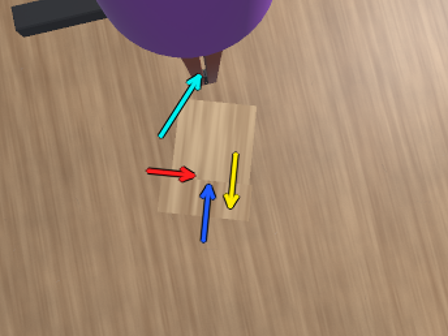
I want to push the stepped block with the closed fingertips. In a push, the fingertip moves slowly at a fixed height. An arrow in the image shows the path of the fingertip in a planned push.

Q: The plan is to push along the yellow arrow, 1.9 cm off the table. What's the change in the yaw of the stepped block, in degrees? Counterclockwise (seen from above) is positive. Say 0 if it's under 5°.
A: -27

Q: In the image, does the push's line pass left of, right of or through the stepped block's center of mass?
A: Right of it

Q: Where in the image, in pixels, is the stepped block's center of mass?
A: (209, 177)

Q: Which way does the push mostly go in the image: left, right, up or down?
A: down

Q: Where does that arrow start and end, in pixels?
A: From (235, 154) to (230, 206)
